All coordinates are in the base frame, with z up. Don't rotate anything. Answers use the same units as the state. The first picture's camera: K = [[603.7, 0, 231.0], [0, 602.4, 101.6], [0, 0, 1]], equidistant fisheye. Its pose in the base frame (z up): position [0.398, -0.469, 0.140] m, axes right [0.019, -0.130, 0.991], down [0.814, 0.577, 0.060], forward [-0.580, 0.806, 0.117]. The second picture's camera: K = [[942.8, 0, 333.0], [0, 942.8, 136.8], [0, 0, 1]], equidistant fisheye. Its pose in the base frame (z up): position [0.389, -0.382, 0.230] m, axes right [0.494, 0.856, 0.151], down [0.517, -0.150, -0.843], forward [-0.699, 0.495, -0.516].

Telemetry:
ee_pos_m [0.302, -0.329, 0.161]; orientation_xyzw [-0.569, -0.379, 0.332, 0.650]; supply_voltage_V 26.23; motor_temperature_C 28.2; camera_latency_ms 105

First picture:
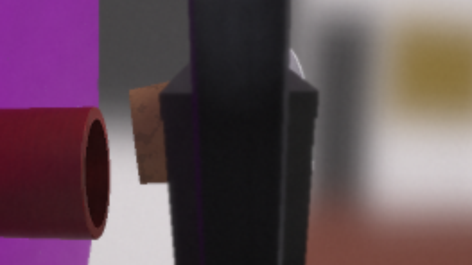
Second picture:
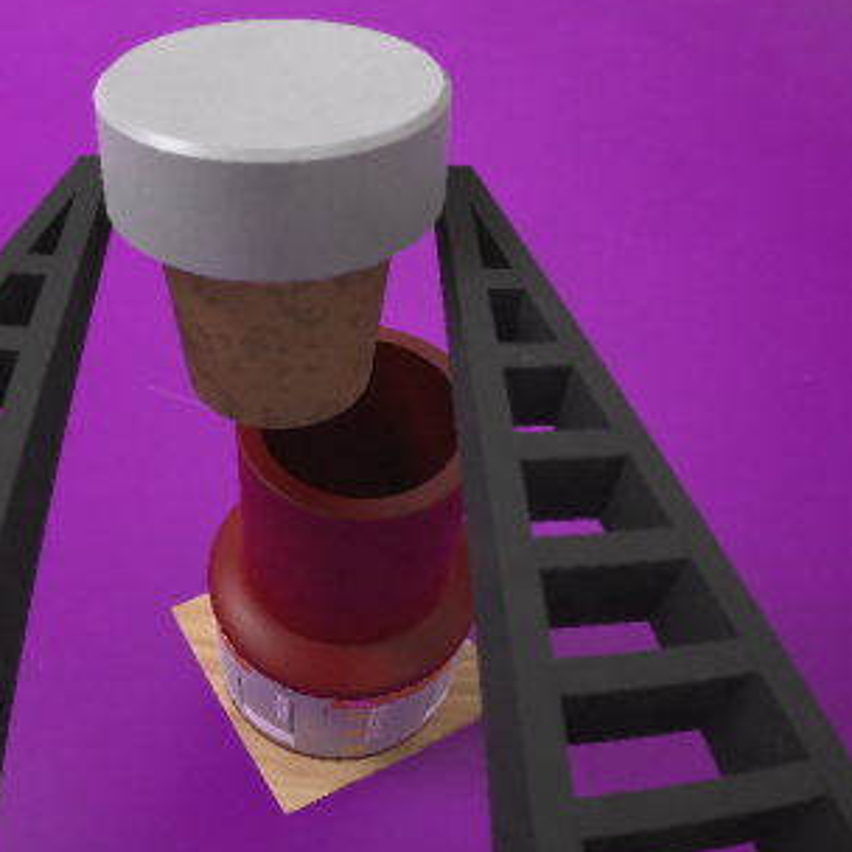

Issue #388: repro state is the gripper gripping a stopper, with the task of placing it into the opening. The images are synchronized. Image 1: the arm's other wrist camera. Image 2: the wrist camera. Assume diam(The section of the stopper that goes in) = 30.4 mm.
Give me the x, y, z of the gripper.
[0.302, -0.329, 0.161]

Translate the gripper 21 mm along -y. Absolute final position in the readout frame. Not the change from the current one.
[0.302, -0.350, 0.161]

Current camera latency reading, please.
105 ms
